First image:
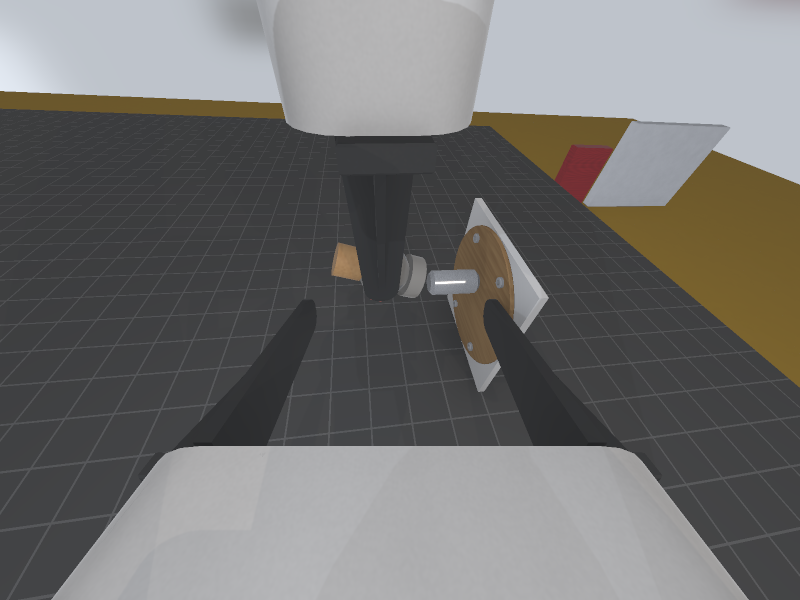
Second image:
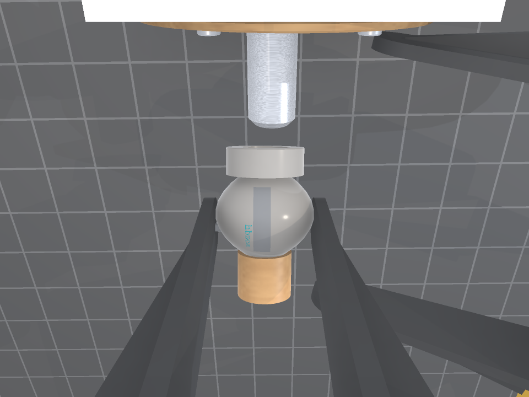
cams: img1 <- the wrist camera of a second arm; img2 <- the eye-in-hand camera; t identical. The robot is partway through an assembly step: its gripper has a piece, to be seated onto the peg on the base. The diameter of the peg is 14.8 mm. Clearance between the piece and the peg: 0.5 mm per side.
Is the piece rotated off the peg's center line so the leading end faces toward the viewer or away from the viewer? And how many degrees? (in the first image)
13 degrees away
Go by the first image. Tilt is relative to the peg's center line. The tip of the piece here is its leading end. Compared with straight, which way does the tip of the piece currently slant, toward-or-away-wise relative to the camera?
Away from the camera
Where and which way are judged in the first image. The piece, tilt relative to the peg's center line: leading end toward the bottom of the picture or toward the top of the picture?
Down
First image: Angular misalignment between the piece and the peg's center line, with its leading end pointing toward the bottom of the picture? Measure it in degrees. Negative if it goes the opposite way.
14
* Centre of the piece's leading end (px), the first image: (417, 277)
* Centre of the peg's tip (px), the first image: (428, 282)
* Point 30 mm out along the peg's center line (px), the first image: (379, 284)
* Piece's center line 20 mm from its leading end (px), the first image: (386, 270)
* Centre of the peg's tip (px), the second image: (271, 123)
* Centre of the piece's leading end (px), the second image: (265, 147)
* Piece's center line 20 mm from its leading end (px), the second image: (264, 208)
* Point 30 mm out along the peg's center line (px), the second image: (270, 205)
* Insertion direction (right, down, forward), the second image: [0.00, -0.88, -0.47]
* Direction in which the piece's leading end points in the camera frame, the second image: [0.01, -0.99, -0.16]
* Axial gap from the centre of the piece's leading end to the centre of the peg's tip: 7.1 mm
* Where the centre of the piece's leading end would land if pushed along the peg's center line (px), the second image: (265, 125)
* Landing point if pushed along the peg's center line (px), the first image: (428, 277)
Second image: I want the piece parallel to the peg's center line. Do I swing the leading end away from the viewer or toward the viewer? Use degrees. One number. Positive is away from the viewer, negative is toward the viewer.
-19
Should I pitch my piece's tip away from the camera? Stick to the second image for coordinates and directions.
No.
